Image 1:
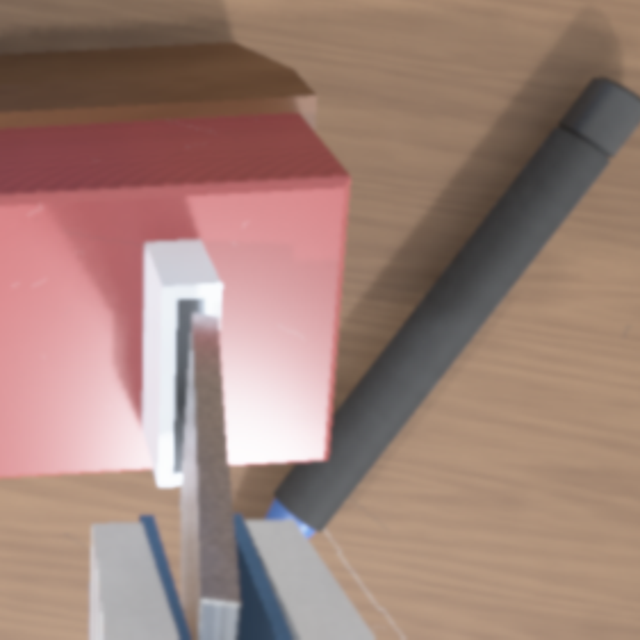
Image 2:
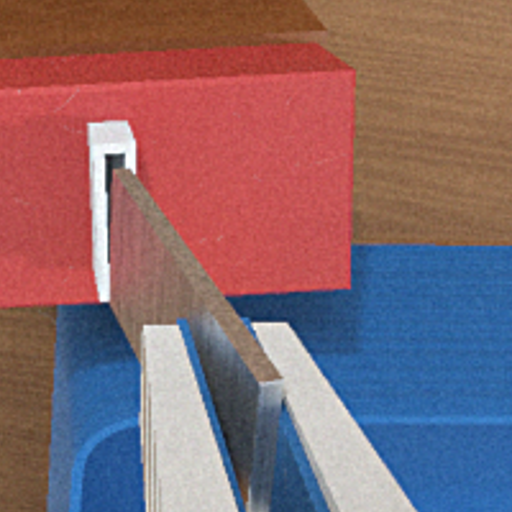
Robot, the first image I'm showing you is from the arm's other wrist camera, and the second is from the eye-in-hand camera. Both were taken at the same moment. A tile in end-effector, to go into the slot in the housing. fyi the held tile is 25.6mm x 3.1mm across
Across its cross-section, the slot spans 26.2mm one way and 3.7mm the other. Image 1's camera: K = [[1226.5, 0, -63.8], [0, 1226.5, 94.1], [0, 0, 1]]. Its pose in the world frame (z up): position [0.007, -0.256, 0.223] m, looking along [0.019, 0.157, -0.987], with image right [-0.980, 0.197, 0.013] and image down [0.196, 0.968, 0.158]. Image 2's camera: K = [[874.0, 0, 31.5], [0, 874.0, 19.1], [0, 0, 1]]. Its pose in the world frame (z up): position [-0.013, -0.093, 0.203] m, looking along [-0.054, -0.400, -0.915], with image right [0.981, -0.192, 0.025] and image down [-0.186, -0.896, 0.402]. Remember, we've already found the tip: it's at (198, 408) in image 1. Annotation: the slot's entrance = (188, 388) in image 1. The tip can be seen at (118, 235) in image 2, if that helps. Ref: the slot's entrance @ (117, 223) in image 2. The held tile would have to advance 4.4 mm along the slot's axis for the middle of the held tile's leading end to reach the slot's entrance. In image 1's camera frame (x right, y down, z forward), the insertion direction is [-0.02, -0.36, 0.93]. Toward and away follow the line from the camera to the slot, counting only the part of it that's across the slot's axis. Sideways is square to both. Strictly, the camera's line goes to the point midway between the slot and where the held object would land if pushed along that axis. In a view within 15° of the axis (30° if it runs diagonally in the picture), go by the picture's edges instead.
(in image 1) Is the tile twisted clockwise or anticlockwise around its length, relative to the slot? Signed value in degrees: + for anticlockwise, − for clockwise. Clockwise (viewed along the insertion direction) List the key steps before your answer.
Across its tip, its midline runs from (186, 407) to (211, 410)
Matched to the slot, that would run from (186, 408) to (211, 409)
So it's rolled about 2° clockwise
Final answer: -2
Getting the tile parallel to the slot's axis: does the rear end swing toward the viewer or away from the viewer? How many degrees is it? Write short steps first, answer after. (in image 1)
Tip at (198, 408)
30 mm back along its center line: (204, 560)
If it were straight, that would be at (265, 587)
The difference has a component of 38.4 px toward the viewer
At about 7.85 px/mm, that's 38.4 / 7.85 = 4.9 mm
Its rear end leans asin(4.9 / 30) = 9° that way, so its tip points away from the viewer
Final answer: 9° away
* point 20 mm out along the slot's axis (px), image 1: (227, 493)
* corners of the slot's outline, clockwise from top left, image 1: (176, 299), (206, 297), (200, 473), (172, 474)
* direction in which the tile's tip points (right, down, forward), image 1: [0.18, -0.26, 0.95]
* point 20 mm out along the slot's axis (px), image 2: (131, 279)
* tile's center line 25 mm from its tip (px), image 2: (172, 324)
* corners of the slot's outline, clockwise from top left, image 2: (104, 153), (125, 152), (129, 290), (109, 291)
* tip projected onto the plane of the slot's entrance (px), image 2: (115, 223)
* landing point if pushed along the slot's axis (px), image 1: (190, 388)
